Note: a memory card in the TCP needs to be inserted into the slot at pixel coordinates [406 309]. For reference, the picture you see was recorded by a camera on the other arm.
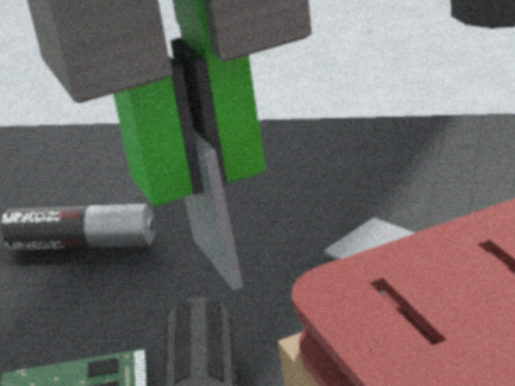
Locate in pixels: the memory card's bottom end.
[217, 263]
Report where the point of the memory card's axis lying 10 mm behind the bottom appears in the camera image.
[209, 223]
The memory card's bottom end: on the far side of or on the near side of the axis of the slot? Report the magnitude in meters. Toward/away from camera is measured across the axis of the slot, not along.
0.023 m to the far side
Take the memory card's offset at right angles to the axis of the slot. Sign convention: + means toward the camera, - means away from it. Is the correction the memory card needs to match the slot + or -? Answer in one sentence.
The correction is +.
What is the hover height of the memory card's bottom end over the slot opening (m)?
0.002
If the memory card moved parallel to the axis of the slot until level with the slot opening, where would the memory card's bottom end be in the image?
[219, 270]
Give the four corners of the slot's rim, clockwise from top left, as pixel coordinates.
[368, 282], [382, 277], [447, 340], [432, 345]
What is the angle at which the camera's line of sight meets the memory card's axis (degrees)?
58
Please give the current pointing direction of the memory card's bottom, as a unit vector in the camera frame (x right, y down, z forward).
[0.16, 0.81, 0.57]
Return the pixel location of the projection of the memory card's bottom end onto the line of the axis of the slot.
[405, 301]
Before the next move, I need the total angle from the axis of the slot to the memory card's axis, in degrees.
2
